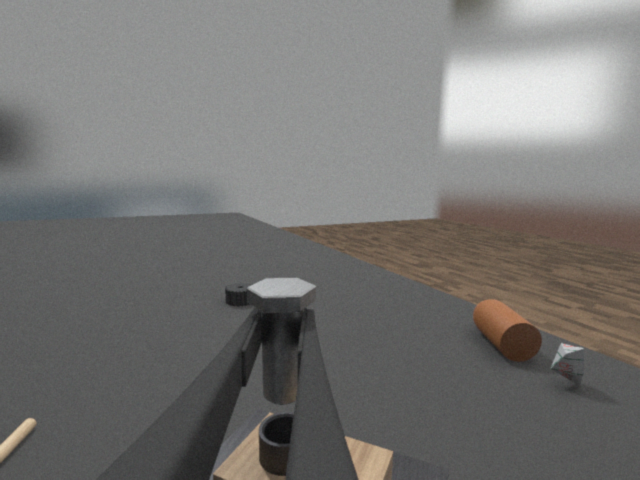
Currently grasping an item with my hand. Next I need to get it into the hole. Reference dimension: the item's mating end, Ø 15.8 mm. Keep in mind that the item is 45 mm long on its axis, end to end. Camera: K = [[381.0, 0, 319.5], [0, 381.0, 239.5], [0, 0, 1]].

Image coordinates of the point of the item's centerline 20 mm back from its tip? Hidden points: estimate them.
(282, 347)
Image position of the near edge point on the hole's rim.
(284, 442)
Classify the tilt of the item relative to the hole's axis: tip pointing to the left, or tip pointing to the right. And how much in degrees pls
1° right
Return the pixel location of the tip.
(283, 394)
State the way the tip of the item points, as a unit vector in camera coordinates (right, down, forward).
[-0.01, 0.98, 0.18]
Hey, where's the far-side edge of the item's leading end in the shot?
(283, 385)
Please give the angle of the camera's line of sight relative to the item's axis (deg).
57
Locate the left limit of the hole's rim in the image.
(264, 429)
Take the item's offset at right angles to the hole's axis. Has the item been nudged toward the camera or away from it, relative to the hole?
Away from it
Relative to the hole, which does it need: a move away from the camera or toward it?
toward
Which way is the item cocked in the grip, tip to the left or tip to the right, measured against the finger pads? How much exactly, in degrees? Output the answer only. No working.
1° right
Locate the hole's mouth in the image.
(284, 428)
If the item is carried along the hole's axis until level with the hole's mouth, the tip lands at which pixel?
(283, 419)
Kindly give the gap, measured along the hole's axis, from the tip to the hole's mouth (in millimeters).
11.2
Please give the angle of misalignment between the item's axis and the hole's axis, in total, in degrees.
1
